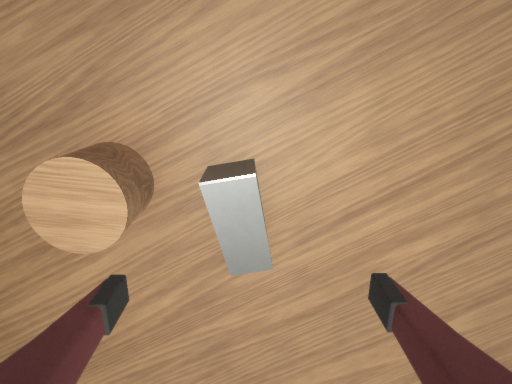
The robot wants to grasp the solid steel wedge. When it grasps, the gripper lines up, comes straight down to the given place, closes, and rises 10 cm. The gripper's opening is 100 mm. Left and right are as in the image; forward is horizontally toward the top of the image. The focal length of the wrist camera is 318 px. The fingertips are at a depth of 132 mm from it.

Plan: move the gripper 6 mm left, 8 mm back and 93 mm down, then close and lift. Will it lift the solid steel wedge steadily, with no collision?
No.
